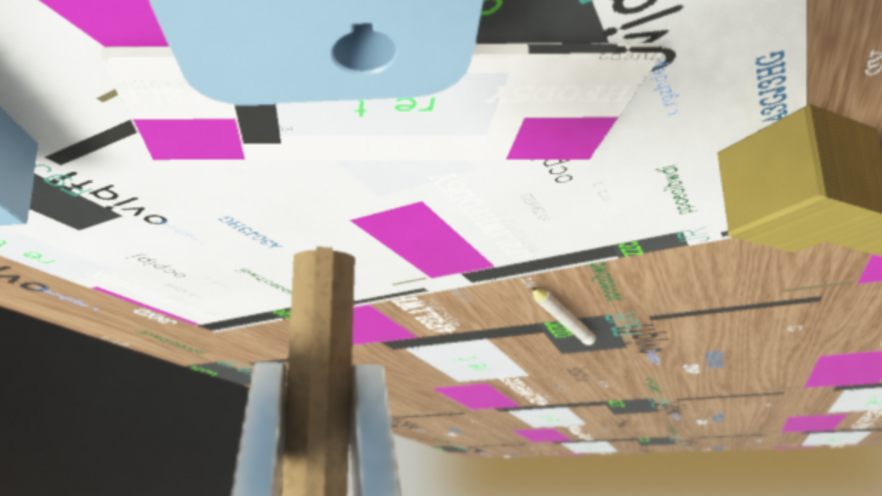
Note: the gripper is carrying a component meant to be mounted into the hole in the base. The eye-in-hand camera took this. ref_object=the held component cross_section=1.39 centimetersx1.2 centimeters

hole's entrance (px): [364, 53]
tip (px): [324, 257]
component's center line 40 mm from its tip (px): [315, 470]
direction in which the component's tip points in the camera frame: [0.04, -0.99, 0.13]
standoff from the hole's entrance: 42.0 mm
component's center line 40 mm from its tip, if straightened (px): [320, 469]
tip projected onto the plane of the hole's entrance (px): [327, 67]
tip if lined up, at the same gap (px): [363, 249]
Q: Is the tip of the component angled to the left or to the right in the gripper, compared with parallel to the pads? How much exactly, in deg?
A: right, 1°
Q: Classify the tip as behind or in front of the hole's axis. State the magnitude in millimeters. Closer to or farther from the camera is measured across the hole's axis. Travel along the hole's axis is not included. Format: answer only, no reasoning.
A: behind, 4.1 mm
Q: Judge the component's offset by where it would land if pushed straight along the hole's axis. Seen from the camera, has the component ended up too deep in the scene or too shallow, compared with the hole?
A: Too deep
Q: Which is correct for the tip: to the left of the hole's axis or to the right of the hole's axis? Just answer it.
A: left
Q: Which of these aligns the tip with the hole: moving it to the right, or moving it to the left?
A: right
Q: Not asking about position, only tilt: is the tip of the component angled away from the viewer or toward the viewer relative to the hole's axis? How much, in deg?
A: toward, 7°
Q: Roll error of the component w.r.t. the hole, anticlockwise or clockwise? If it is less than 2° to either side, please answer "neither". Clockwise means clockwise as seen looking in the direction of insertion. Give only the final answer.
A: clockwise
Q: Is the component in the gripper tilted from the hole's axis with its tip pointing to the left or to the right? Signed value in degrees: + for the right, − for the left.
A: 1
